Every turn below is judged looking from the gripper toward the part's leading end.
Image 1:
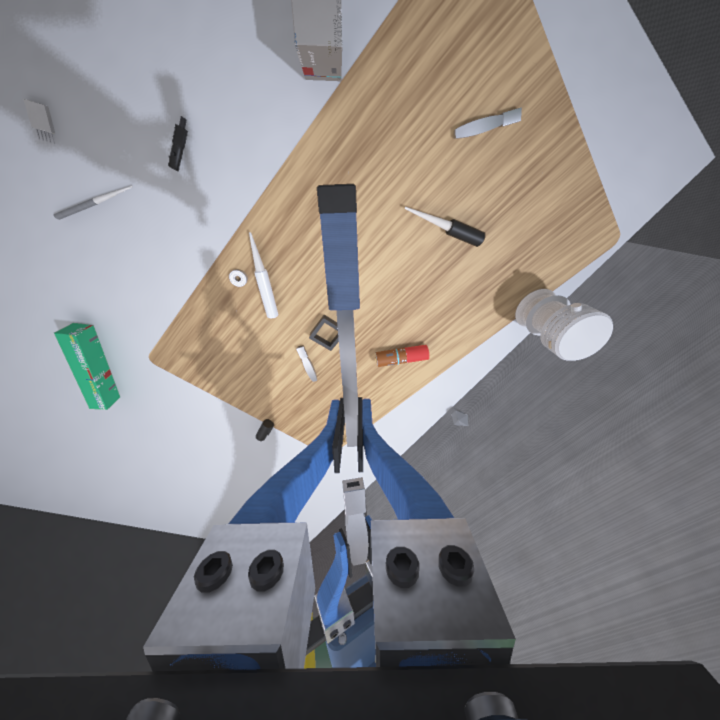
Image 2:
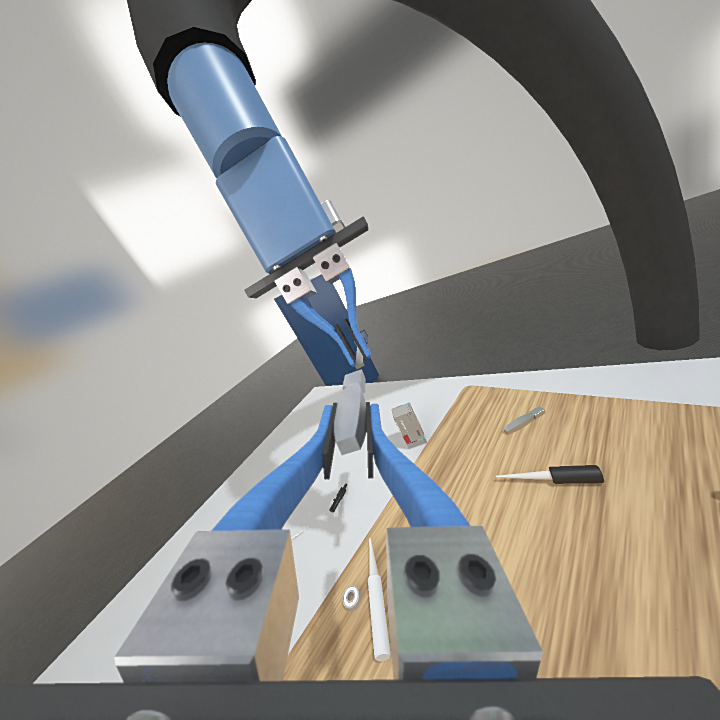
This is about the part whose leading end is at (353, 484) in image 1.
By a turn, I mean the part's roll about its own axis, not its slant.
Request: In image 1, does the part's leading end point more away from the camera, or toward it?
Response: toward
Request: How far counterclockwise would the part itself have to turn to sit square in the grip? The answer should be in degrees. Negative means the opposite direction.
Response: -19
